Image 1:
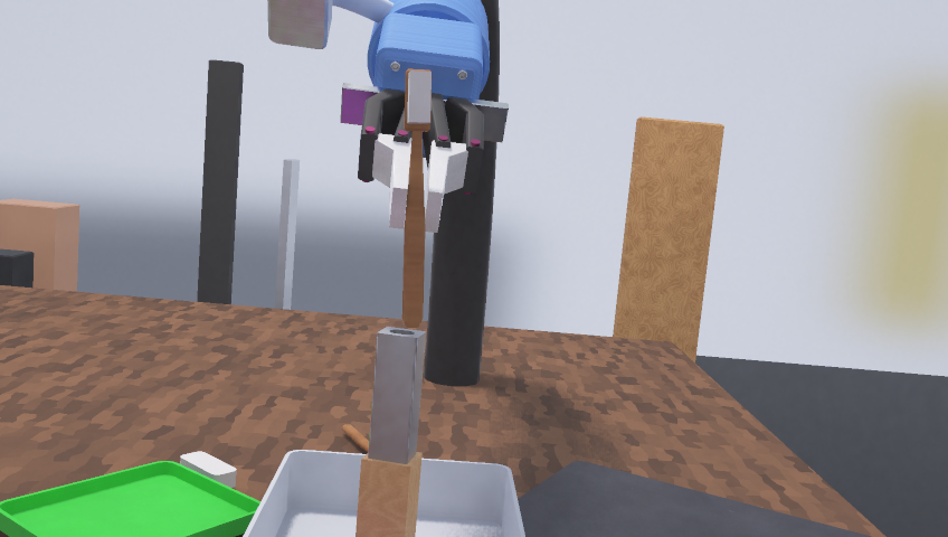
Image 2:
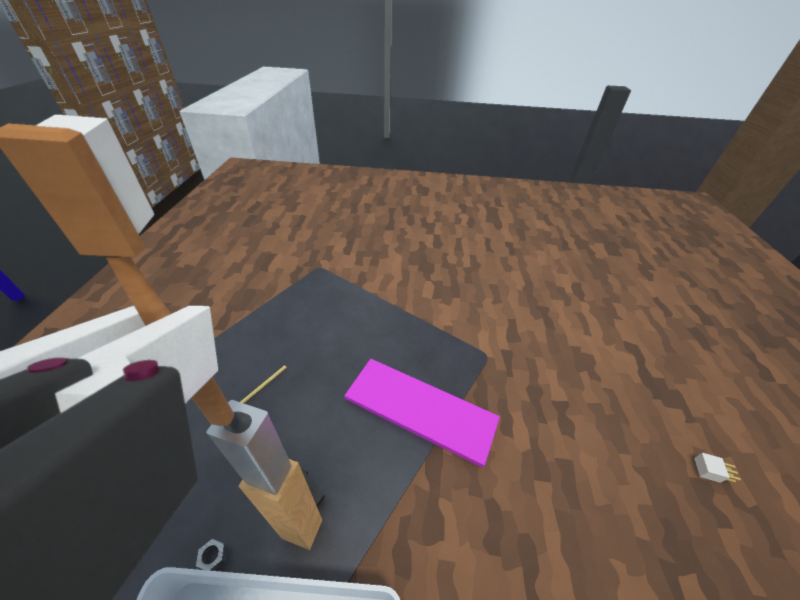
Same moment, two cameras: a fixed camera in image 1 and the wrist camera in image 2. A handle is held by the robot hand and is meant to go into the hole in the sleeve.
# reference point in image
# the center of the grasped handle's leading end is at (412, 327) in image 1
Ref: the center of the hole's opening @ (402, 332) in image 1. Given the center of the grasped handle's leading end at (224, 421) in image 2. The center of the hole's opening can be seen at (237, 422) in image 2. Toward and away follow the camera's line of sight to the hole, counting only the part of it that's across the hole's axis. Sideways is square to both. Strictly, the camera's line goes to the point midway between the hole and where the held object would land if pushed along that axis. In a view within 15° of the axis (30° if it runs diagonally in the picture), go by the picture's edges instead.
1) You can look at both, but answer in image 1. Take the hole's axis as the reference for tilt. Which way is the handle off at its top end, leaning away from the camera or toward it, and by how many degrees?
Away from the camera, 3°

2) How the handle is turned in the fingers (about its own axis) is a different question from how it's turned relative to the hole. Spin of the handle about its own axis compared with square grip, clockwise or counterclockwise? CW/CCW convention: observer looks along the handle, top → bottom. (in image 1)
counterclockwise

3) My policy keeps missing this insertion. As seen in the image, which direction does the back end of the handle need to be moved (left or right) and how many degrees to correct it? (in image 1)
Right, 3 degrees

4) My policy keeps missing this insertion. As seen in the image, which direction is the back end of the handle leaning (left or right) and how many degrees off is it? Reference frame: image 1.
Left, 3 degrees

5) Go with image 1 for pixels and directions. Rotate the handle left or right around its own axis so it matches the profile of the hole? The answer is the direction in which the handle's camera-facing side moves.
left

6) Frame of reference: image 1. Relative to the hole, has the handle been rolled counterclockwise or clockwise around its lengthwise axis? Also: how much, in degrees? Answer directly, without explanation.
counterclockwise, 20°
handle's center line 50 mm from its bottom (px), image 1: (415, 212)
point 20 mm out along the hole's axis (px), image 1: (405, 286)
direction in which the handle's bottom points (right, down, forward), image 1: [-0.03, 1.00, 0.09]
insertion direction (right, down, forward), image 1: [-0.09, 0.99, 0.13]
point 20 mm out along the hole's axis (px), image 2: (221, 395)
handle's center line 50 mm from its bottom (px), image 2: (176, 347)
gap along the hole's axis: 2.4 mm
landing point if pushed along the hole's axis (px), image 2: (226, 424)
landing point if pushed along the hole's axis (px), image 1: (411, 332)

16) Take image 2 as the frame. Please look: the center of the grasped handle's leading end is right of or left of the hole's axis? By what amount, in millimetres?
left, 3.7 mm

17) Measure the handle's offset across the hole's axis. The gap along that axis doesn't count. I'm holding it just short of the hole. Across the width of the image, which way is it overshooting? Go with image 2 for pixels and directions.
To the left.
